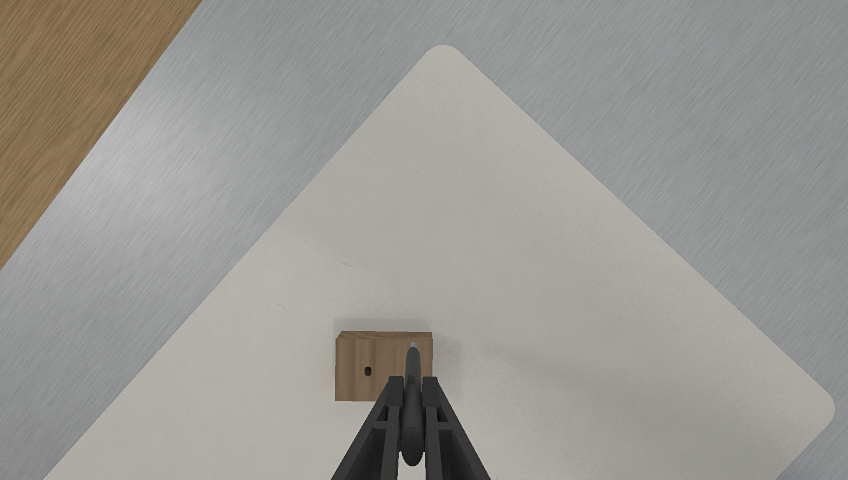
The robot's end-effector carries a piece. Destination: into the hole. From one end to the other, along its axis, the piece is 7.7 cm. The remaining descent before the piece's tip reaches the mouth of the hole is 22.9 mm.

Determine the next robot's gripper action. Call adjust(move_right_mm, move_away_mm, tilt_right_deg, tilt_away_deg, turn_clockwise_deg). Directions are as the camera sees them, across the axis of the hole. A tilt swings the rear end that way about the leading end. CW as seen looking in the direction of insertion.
adjust(-19.7, 24.7, -1, -2, 2)
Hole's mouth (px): (367, 371)
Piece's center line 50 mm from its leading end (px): (412, 398)
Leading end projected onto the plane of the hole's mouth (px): (413, 333)
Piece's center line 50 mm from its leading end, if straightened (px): (412, 392)
